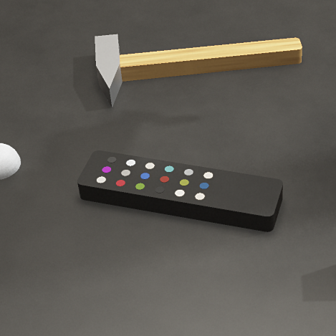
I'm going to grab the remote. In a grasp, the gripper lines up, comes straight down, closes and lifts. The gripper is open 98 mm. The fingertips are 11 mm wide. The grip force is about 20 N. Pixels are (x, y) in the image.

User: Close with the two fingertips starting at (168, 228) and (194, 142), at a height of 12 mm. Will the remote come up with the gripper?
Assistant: Yes.
